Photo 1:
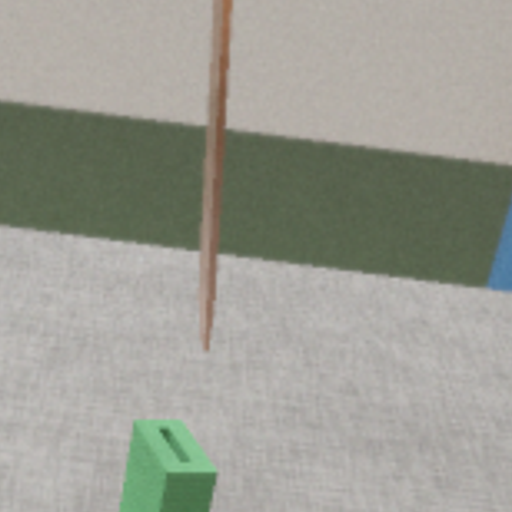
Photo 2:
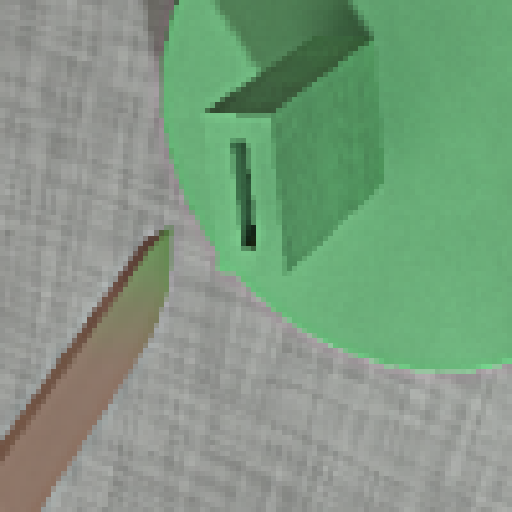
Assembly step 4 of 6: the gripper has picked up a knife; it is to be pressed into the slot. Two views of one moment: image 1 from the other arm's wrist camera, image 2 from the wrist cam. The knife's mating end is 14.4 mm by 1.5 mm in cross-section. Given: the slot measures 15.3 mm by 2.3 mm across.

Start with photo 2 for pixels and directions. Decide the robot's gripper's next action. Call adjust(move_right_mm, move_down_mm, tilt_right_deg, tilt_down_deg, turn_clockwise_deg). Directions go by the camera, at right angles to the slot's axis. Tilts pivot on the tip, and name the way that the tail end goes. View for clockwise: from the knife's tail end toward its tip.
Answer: adjust(2.5, -3.3, -7, -6, -12)
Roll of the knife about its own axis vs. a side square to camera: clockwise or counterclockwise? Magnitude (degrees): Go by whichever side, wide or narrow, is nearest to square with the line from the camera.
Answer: 25 deg counterclockwise
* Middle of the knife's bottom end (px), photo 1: (203, 345)
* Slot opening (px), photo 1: (174, 445)
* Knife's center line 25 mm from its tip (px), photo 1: (211, 201)
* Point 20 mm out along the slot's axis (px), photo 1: (193, 342)
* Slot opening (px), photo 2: (244, 195)
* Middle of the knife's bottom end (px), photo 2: (168, 259)
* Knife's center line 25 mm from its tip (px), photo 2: (101, 359)
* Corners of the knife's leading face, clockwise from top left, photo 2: (167, 227), (173, 228), (168, 291), (163, 290)
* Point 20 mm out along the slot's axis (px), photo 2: (183, 244)
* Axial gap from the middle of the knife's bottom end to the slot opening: 18.5 mm
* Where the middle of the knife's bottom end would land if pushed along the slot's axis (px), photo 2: (224, 213)
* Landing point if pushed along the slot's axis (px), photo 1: (186, 438)
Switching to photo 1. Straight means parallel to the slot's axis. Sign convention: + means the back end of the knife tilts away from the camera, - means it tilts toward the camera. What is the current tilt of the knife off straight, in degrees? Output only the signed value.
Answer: +5
